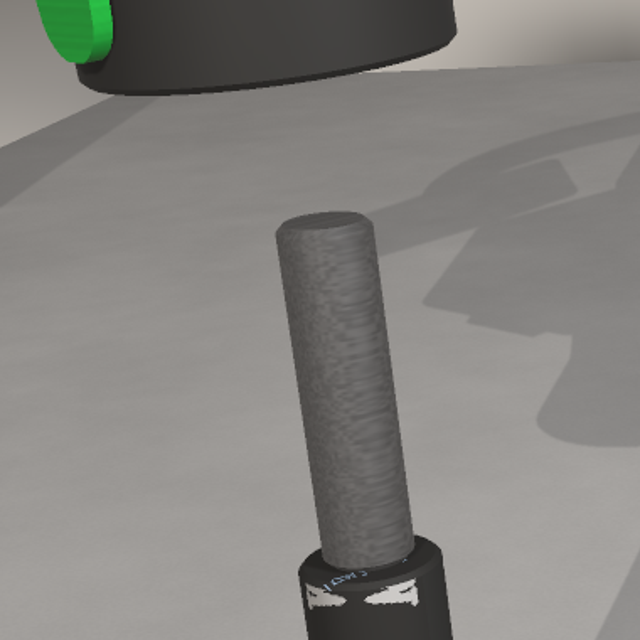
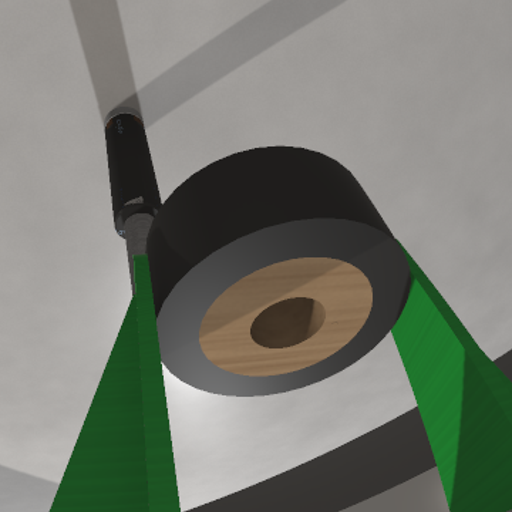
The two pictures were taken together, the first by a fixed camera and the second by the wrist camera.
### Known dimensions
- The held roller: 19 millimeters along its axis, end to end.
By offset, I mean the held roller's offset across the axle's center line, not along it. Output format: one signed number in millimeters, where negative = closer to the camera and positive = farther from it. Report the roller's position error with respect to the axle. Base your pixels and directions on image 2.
-27.8
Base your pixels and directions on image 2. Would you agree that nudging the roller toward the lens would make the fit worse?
Yes
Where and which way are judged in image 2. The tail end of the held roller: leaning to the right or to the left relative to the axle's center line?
left
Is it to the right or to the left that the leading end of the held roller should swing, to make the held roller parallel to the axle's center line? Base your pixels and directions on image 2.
left
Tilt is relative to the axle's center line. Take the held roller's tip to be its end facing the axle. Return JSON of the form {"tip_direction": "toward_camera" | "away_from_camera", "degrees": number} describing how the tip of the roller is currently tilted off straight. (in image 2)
{"tip_direction": "away_from_camera", "degrees": 2}
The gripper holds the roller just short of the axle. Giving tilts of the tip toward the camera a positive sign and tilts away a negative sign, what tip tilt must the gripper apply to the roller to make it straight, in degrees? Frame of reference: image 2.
+2°
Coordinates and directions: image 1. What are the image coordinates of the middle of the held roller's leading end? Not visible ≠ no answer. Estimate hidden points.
(273, 59)
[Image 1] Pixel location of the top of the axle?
(323, 220)
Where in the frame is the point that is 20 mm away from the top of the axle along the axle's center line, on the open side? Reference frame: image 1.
(294, 14)
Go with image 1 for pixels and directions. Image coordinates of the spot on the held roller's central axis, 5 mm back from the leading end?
(264, 15)
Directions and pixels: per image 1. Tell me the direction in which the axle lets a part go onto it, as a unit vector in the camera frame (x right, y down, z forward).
[0.05, 0.94, 0.34]
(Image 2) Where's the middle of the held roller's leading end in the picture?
(260, 244)
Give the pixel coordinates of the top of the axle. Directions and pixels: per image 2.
(156, 321)
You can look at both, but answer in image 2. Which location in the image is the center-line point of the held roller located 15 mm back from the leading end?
(282, 305)
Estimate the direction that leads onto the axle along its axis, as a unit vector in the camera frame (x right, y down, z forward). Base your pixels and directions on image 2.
[-0.11, -0.69, 0.72]
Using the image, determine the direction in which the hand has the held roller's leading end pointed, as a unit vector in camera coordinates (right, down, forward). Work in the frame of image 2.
[-0.07, -0.67, 0.74]
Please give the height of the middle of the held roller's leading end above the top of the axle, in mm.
11.0 mm
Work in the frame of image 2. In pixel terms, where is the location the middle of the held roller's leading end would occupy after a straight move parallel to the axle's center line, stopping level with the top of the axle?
(244, 206)
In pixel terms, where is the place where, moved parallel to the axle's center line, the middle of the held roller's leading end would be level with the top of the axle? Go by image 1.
(286, 156)
